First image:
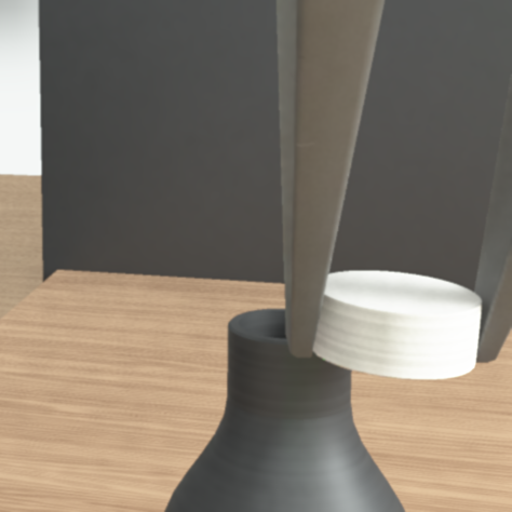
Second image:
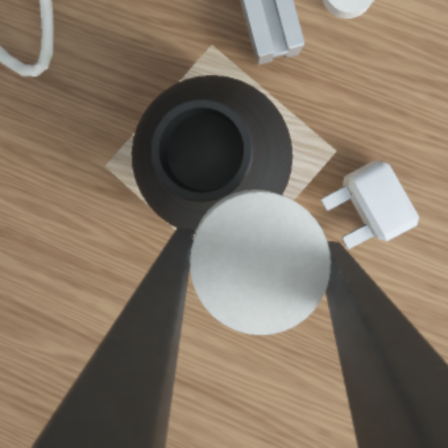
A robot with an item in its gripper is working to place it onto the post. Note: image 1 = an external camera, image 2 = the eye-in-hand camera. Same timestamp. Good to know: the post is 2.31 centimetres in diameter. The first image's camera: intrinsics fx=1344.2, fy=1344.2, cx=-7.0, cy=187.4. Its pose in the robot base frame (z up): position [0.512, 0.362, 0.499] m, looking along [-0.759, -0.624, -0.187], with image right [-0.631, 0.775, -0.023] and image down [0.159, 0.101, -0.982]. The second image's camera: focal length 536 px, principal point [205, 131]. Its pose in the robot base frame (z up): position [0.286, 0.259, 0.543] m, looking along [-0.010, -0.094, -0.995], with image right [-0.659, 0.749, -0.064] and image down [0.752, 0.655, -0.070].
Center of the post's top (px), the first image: [289, 324]
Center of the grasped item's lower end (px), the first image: [390, 353]
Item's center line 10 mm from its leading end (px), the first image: [396, 297]
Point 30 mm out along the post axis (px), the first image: [292, 167]
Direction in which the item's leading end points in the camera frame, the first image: [-0.04, 0.98, 0.19]
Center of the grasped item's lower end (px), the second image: [255, 253]
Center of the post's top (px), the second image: [201, 149]
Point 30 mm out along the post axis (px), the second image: [187, 143]
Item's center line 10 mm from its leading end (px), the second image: [259, 262]
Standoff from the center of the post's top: 1.0 mm
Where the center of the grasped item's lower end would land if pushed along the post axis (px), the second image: [255, 252]
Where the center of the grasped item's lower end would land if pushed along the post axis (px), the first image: [390, 359]
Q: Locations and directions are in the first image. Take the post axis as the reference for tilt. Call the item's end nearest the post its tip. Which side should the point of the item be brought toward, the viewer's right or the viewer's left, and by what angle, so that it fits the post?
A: The viewer's right, 3°
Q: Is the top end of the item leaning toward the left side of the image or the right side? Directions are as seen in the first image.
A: Right side
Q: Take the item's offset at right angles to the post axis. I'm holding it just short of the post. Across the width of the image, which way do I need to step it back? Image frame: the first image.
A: To the left.
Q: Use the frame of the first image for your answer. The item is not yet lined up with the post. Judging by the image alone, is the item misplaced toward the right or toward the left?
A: Toward the right
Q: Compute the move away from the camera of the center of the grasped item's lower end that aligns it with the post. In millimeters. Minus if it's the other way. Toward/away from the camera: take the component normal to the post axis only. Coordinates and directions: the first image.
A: 18.1
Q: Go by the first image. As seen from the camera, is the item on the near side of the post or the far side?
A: near
